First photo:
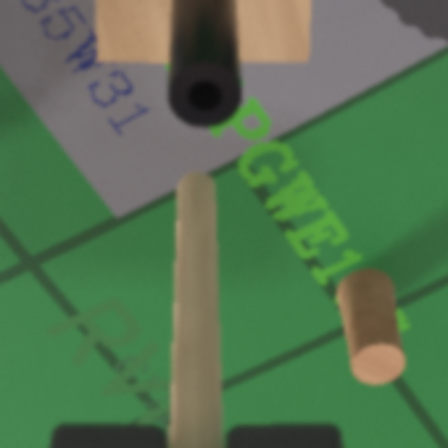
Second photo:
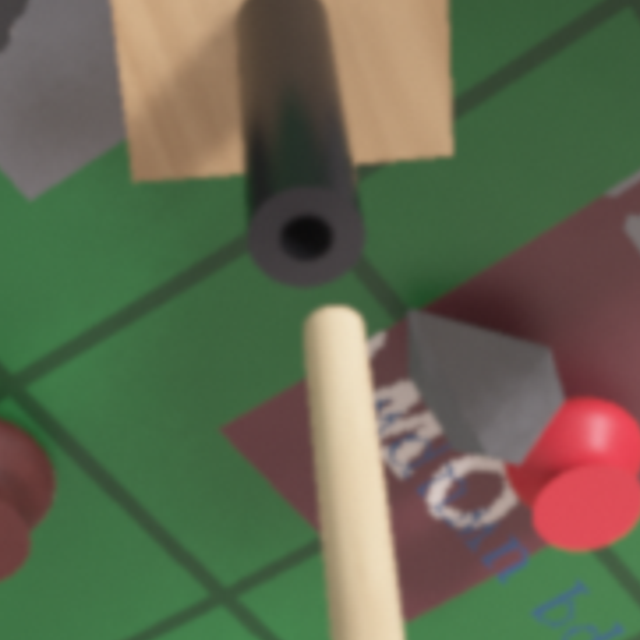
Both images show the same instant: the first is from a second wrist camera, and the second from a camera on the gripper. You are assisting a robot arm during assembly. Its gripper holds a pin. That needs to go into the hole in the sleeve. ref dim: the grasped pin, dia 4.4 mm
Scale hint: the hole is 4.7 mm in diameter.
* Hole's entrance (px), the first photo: [205, 95]
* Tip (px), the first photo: [196, 188]
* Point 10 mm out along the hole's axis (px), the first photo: [205, 135]
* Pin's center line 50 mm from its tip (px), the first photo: [196, 422]
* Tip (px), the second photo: [333, 328]
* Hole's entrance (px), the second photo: [306, 238]
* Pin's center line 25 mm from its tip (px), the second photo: [362, 597]
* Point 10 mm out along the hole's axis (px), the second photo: [313, 304]
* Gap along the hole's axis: 1.77 cm
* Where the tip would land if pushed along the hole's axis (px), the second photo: [317, 207]
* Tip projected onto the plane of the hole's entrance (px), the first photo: [196, 115]

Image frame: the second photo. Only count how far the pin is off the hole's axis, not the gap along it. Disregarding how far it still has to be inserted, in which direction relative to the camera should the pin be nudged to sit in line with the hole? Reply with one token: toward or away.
away

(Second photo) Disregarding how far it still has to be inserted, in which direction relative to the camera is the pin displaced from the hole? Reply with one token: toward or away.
toward

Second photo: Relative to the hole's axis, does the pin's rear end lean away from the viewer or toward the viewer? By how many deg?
Away, 9°

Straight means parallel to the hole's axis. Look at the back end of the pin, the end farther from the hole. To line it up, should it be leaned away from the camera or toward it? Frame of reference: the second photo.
Toward it

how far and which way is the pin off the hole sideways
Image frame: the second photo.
1.2 mm right

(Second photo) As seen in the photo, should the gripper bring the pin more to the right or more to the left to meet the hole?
It should bring it more to the left.
